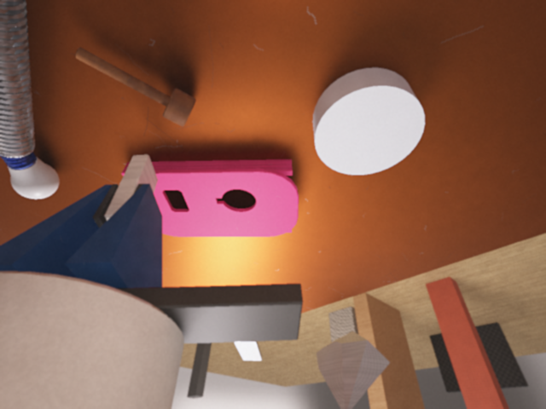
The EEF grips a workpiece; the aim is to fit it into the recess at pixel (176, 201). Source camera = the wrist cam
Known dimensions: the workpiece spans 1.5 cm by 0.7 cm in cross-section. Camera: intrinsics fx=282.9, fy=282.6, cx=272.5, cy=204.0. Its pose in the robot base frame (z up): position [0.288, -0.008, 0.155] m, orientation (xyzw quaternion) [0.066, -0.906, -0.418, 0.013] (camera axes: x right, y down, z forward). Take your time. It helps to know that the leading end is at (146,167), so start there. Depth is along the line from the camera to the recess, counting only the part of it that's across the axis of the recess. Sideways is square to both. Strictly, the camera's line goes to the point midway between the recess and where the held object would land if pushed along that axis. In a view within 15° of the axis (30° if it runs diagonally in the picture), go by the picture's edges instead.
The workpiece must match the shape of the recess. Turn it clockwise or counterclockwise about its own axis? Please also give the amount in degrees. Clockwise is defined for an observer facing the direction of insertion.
2° counterclockwise
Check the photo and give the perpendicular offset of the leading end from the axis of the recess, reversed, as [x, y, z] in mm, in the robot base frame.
[-9.2, 27.6, 0.0]
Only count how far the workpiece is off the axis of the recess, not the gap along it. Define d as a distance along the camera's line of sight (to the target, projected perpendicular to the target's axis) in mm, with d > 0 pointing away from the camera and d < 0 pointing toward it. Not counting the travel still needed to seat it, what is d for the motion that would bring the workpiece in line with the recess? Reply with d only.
22
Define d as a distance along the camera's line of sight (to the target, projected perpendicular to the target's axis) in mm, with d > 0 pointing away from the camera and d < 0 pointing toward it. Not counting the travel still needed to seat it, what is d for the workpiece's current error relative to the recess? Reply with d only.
-22
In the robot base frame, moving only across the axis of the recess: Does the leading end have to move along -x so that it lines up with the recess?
Yes
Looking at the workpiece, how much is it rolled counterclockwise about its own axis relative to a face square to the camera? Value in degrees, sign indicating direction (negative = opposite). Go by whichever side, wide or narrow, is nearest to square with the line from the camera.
33
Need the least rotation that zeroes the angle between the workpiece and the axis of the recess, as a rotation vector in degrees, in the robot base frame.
[-7, 6, 0]
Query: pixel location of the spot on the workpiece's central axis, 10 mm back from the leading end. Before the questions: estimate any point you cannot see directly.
(140,181)
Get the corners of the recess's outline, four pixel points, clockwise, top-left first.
(161,189), (180,189), (190,212), (172,212)
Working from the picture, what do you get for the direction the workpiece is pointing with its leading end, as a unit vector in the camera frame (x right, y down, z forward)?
[-0.09, -0.68, 0.72]
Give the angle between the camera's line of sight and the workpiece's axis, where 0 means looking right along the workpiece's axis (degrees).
39
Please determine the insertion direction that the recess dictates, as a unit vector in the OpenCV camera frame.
[0.03, -0.76, 0.65]
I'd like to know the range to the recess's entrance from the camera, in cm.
16.4 cm
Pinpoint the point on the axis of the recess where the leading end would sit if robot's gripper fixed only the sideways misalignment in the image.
(174,207)
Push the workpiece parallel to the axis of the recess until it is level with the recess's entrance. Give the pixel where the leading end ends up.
(149,161)
